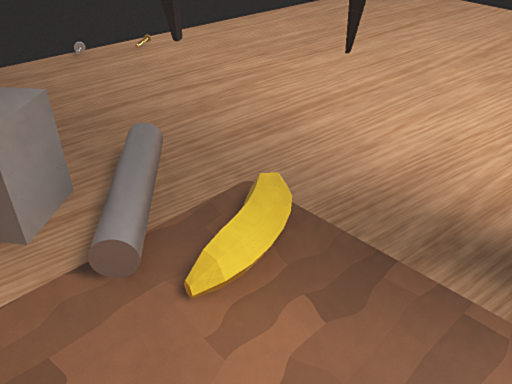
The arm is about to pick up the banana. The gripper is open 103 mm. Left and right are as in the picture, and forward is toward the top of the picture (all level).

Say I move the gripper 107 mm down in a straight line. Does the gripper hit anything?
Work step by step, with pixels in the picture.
Path of the gripper's tip: (259, 45) to (262, 193)
Height above the table: 120 mm to 13 mm
Nothing is in the way.
Answer: No
